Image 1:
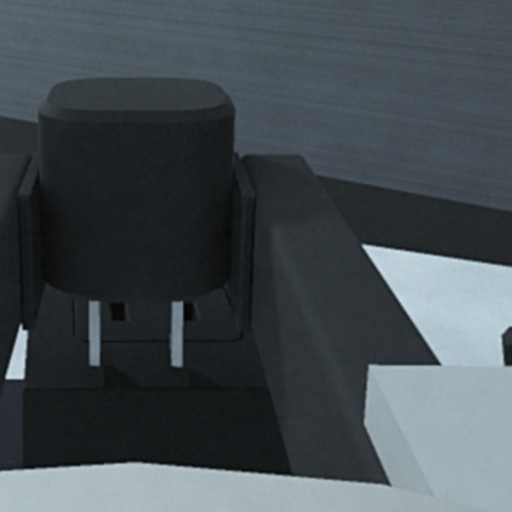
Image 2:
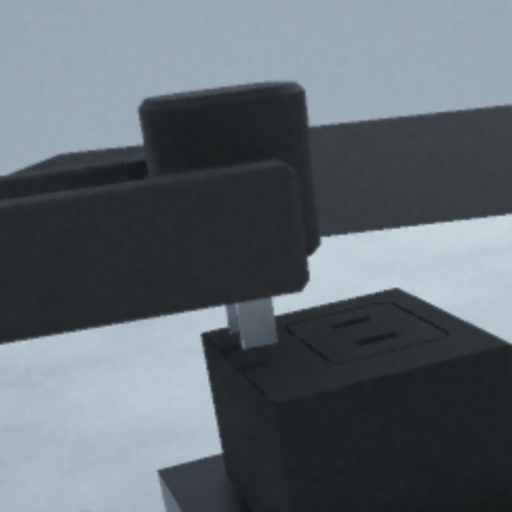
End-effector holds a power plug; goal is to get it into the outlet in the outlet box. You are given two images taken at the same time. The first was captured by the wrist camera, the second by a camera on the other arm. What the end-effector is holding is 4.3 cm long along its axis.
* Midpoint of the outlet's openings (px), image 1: (154, 310)
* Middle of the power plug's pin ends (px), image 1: (135, 358)
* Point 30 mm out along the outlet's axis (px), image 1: (161, 150)
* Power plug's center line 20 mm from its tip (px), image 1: (136, 239)
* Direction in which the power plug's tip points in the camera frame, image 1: [0.01, 0.96, 0.27]
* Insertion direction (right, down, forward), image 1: [-0.03, 0.95, 0.30]
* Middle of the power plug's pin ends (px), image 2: (252, 338)
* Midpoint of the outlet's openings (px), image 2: (363, 330)
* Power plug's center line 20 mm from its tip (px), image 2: (237, 228)
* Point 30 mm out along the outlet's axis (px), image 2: (344, 163)
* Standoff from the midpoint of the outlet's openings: 1.7 mm
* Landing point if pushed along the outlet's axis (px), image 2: (254, 347)
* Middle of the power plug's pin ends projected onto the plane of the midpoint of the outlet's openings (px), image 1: (135, 367)
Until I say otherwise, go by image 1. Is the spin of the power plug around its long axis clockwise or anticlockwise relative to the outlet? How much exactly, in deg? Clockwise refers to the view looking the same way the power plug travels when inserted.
4.5 degrees clockwise
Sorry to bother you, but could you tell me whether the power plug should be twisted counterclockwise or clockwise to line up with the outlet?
Counterclockwise
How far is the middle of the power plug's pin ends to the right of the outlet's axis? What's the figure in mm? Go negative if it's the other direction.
-2.7
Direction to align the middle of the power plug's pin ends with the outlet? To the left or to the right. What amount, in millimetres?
2.7 mm right
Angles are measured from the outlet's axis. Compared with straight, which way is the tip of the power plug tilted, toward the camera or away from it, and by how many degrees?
Toward the camera, 1.5°
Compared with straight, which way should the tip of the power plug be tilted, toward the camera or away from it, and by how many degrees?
Away from the camera, 1.5°
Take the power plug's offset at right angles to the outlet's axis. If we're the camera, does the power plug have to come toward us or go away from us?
away from us
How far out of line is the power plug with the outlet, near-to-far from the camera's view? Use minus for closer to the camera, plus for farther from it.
-20.4 mm
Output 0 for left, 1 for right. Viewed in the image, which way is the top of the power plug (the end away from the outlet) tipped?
0
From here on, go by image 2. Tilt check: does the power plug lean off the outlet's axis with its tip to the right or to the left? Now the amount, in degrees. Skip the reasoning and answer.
1.1 degrees left
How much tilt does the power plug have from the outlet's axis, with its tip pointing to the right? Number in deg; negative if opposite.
-1.1
